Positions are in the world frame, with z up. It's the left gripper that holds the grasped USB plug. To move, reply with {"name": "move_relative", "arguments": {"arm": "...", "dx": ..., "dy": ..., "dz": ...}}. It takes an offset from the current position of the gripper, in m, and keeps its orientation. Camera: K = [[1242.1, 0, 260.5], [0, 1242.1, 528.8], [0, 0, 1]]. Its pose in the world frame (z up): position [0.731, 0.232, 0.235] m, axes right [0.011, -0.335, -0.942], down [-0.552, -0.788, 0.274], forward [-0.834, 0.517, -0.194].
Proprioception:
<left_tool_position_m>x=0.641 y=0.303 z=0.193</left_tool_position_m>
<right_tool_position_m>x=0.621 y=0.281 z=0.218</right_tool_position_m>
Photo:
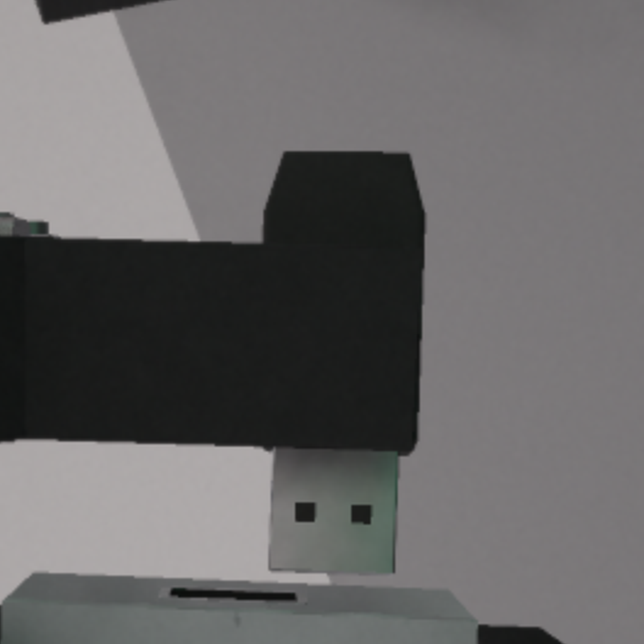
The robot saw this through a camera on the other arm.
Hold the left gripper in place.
{"name": "move_relative", "arguments": {"arm": "left", "dx": 0.000, "dy": 0.000, "dz": 0.000}}
